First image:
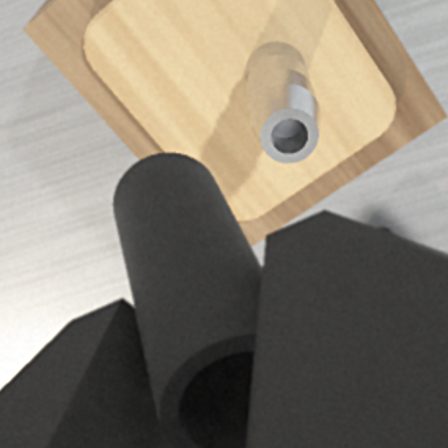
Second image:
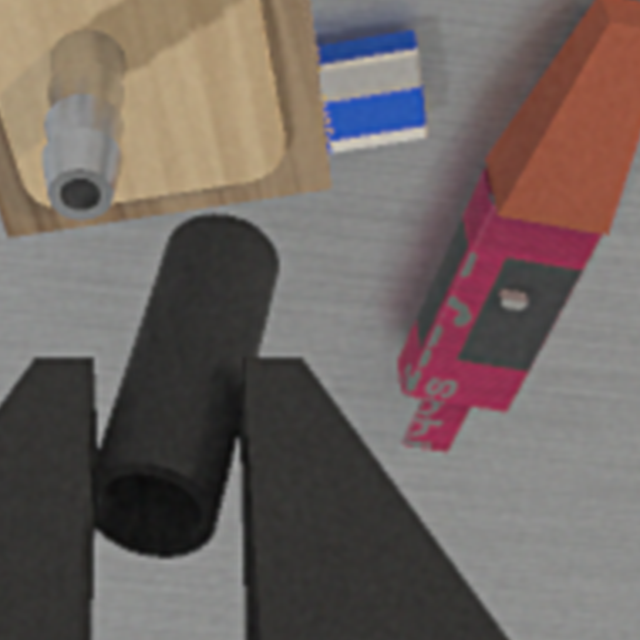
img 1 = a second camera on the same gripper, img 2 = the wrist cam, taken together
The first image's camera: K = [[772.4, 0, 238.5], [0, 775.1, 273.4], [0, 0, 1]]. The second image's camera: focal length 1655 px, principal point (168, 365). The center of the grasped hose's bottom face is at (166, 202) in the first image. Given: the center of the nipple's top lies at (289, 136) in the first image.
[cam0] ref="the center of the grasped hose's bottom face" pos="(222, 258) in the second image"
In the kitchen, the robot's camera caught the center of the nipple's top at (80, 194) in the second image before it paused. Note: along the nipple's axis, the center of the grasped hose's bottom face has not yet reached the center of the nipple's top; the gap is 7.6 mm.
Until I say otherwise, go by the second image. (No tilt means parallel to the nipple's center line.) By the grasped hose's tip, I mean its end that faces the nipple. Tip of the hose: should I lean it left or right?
Left.
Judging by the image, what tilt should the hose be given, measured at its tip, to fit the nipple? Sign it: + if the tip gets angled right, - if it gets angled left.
-12°
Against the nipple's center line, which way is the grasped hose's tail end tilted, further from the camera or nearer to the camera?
nearer
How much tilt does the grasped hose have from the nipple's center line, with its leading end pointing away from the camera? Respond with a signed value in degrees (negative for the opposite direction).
3
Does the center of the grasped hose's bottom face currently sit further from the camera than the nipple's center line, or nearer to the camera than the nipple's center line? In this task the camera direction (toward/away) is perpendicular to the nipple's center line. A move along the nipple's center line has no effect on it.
further
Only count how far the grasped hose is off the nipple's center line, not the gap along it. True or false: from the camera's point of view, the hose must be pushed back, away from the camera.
False
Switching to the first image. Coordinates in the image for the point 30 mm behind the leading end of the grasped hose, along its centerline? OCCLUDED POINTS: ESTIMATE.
(224, 358)
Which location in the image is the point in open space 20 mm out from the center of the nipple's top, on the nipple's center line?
(307, 217)
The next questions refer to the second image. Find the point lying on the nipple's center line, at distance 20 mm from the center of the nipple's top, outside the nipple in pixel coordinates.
(73, 327)
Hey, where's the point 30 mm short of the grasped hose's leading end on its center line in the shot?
(163, 465)
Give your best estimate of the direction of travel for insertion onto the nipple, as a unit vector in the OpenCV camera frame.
[0.00, -0.71, 0.71]
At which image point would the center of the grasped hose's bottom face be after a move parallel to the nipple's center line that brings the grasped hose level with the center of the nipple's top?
(220, 210)
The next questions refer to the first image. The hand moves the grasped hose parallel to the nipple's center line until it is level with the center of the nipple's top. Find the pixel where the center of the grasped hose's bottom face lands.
(169, 173)
